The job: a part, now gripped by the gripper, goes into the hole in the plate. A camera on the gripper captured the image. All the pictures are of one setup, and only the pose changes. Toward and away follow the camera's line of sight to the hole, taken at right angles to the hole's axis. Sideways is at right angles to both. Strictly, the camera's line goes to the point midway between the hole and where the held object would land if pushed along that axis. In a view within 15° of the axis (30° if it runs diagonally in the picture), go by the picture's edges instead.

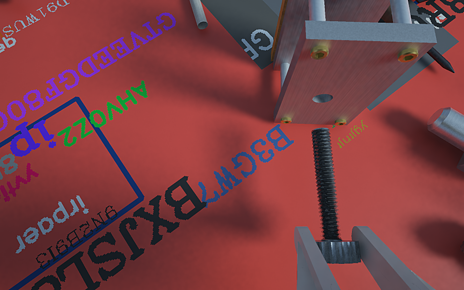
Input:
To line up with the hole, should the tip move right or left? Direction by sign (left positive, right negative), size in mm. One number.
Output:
-1.7

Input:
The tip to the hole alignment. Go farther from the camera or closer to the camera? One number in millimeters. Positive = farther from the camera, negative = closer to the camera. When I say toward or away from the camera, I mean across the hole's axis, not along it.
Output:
-4.1
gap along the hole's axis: 12.9 mm

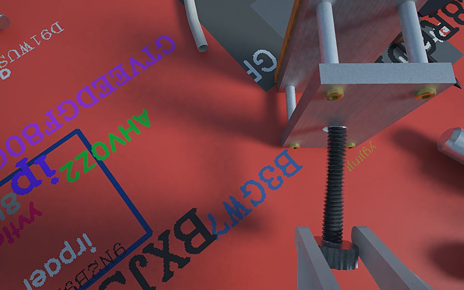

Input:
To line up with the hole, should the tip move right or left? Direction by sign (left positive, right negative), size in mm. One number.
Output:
1.8

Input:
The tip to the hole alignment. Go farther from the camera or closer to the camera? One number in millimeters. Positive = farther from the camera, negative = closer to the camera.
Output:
4.5
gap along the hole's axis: 1.2 mm

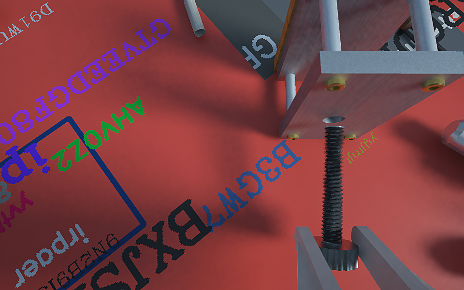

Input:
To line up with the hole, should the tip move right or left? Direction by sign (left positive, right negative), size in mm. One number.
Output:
0.1

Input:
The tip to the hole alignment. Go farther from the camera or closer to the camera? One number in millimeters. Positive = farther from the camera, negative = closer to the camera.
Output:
0.1
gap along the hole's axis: 3.0 mm

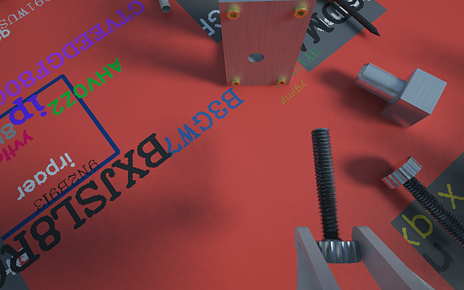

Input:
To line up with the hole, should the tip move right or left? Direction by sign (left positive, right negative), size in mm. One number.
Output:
27.4

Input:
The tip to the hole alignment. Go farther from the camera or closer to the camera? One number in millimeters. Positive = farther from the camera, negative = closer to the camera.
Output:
8.8
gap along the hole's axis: 45.8 mm

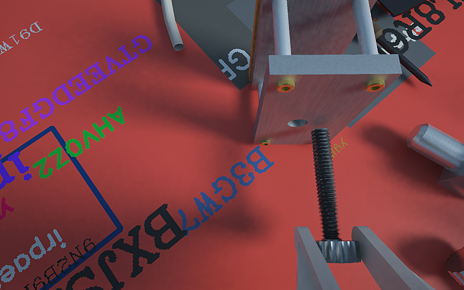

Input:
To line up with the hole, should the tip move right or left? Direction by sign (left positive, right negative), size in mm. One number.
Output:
8.8

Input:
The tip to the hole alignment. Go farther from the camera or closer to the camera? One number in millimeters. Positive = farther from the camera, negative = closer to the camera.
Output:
-6.3
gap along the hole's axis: 2.2 mm

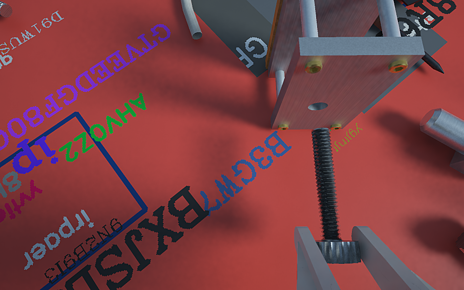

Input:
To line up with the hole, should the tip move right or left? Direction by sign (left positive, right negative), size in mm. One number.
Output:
0.0

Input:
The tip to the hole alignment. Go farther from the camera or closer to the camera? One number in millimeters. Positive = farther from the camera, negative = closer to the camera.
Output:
0.0
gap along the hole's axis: 11.1 mm

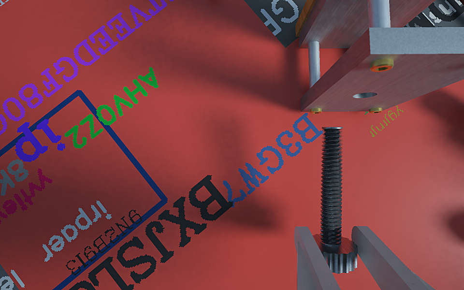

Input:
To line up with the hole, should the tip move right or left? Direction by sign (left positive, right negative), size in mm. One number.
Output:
-11.7
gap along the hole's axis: 11.6 mm

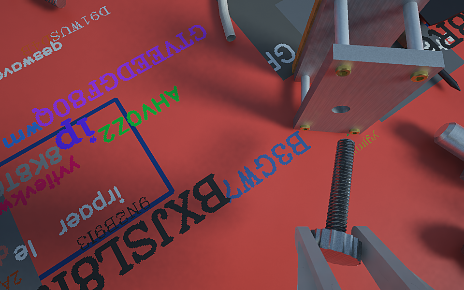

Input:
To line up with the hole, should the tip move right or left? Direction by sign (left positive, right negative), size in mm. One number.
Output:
1.7
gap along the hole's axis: 16.8 mm
